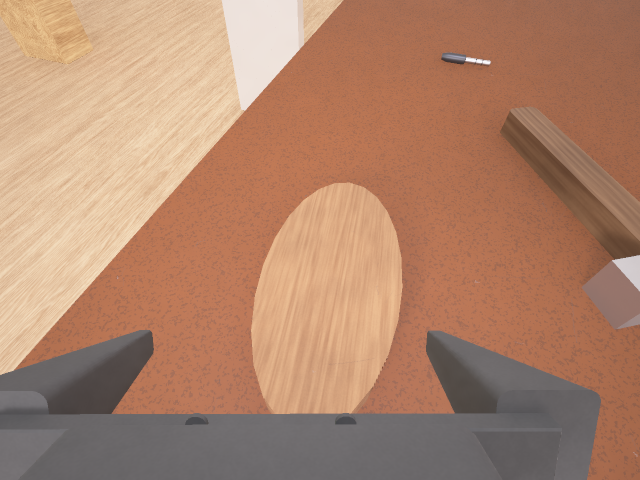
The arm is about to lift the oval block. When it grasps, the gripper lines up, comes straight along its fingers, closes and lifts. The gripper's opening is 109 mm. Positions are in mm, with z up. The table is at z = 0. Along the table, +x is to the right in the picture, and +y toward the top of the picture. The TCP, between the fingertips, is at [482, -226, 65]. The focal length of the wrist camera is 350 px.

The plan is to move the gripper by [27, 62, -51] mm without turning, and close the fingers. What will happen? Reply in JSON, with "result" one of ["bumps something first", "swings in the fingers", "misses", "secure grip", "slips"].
{"result": "secure grip"}

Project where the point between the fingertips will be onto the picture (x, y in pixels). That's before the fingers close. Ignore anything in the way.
[343, 279]

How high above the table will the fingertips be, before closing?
14 mm

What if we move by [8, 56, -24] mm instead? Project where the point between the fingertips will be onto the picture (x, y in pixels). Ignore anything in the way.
[313, 261]

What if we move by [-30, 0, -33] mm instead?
[231, 369]

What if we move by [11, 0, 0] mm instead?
[319, 341]

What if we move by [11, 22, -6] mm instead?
[318, 300]
